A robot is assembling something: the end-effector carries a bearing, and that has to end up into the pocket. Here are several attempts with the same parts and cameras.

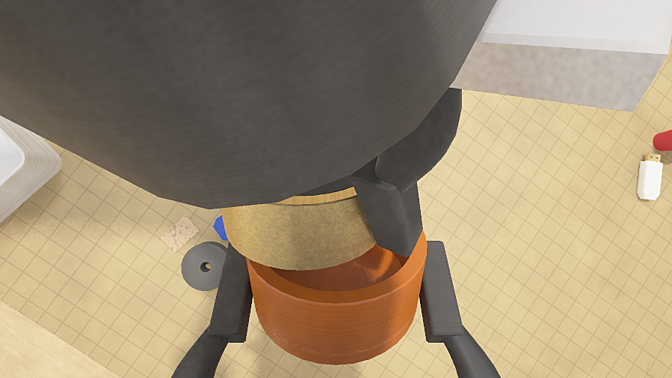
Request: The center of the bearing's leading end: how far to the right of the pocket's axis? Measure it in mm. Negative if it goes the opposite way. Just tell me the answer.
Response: -8.2

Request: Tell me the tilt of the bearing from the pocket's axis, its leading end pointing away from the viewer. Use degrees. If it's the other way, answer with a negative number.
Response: 0

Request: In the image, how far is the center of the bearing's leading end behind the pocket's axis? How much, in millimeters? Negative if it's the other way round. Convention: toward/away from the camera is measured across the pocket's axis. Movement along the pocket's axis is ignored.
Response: -0.6

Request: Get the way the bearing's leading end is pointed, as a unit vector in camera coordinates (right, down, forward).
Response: [-0.01, 0.86, 0.51]

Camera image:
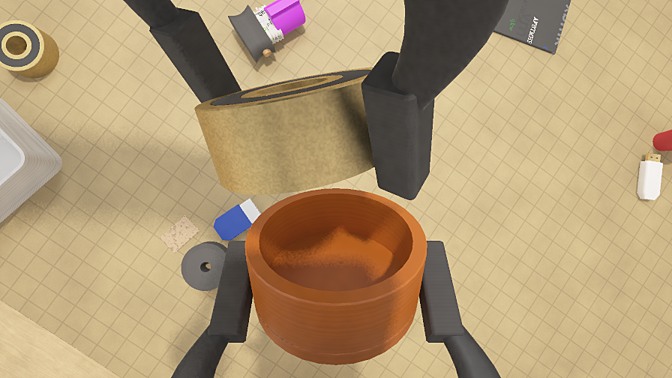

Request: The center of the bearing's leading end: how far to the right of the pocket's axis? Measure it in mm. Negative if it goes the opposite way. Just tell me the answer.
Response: -7.2

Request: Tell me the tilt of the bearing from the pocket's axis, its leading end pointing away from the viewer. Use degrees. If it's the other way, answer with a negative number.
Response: -8

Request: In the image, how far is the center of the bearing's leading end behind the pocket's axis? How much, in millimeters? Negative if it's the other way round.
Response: -0.7

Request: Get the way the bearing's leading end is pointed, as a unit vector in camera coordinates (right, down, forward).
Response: [0.18, 0.90, 0.39]

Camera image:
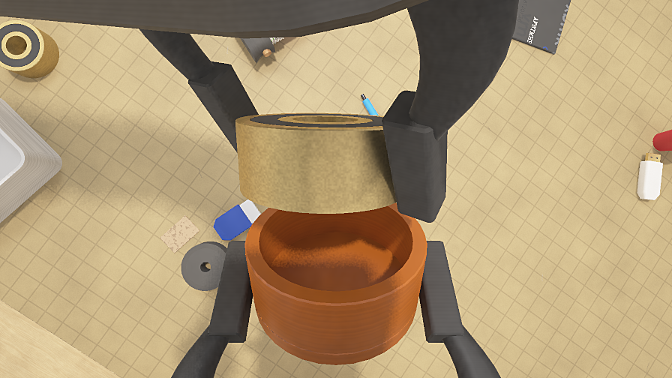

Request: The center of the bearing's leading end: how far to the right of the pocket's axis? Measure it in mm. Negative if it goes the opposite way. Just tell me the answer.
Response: -3.1

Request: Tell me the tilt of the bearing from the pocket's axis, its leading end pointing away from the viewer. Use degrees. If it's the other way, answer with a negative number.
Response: -14

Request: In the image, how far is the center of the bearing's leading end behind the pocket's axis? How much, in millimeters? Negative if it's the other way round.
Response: 0.7

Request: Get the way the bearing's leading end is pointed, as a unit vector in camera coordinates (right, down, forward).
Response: [-0.02, 0.96, 0.29]

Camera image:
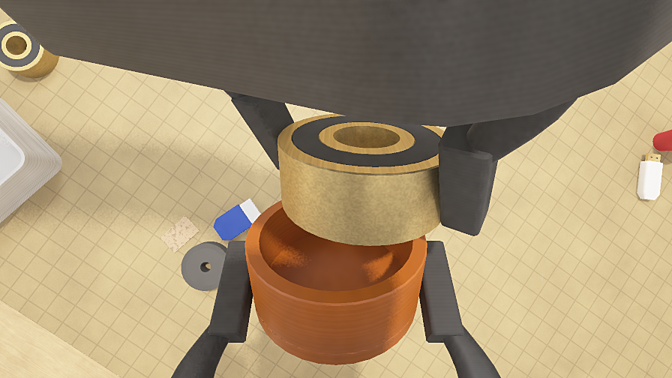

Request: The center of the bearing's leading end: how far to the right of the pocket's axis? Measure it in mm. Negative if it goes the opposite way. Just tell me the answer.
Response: 7.4

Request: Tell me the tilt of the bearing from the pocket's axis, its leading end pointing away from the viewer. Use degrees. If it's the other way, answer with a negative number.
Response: -2

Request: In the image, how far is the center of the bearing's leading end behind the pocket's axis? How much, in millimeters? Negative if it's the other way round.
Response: 1.1

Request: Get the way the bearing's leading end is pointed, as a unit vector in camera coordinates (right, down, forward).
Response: [-0.02, 0.88, 0.47]

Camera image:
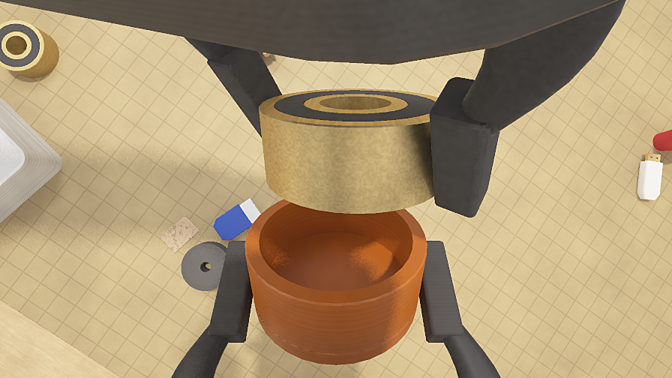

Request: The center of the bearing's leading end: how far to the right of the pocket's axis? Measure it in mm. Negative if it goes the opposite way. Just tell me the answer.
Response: 4.7

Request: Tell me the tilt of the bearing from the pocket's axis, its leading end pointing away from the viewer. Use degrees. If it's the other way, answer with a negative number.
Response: -5

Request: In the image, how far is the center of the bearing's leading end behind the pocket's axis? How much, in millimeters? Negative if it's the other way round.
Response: -2.0

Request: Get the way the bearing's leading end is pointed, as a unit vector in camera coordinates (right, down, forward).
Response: [0.01, 0.91, 0.42]
